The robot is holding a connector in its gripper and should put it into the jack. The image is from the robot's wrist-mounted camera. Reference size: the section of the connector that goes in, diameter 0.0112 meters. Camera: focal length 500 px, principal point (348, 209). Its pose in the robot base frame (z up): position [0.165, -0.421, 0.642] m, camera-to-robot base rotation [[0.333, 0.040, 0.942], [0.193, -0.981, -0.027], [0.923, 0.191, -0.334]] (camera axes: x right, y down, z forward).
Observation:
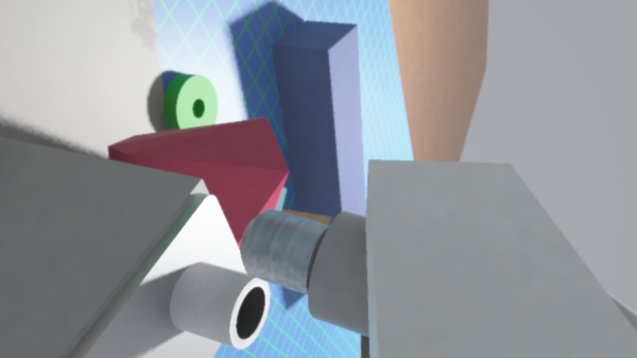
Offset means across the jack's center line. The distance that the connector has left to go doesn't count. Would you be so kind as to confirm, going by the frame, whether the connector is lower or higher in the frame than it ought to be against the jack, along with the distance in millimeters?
Higher, 13 mm
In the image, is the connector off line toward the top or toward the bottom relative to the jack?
Toward the top
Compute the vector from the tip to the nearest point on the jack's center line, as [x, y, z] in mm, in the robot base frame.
[23.9, -18.8, 0.0]
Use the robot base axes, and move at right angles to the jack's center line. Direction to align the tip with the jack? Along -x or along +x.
+x
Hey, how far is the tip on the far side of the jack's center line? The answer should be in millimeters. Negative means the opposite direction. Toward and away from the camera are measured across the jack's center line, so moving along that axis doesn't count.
-28
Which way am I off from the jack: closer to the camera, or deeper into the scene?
Closer to the camera.
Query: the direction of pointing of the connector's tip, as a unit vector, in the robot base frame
[-0.04, 0.06, -1.00]
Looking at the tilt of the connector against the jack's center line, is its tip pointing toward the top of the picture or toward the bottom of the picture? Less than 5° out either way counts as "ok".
ok
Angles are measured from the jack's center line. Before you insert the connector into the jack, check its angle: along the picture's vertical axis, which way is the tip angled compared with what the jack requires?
Up
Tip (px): (253, 239)
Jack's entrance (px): (251, 312)
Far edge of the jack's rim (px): (263, 314)
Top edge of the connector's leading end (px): (261, 216)
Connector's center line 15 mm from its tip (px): (338, 266)
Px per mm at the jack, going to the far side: 2.2
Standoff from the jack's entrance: 11 mm
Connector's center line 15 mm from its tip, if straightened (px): (338, 260)
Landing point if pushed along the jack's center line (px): (199, 226)
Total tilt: 4.3°
